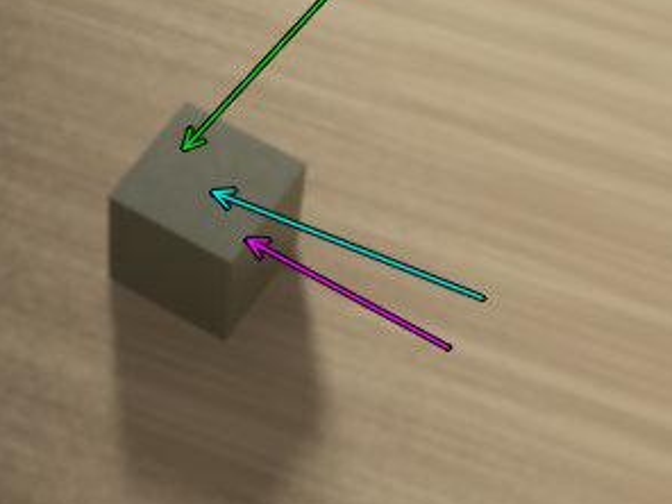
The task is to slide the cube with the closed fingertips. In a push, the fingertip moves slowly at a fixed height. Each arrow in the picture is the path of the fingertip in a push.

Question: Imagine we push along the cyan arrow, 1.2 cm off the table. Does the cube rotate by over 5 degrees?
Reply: Yes.
